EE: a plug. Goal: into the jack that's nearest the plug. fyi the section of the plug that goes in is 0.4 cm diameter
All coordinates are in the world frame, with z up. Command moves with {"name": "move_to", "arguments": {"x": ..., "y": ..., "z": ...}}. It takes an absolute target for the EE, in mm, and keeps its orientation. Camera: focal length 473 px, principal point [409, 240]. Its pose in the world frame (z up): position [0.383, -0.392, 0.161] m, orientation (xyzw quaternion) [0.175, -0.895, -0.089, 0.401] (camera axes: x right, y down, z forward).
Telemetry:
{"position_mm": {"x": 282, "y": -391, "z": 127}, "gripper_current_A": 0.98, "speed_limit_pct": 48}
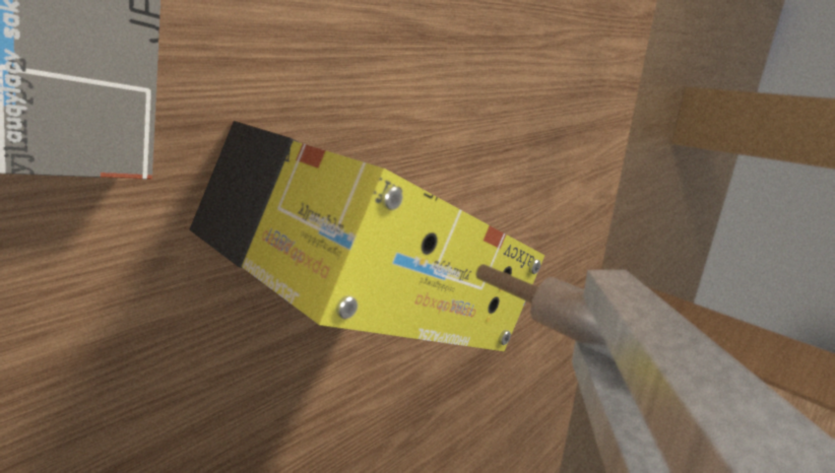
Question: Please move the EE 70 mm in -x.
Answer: {"name": "move_to", "arguments": {"x": 212, "y": -391, "z": 127}}
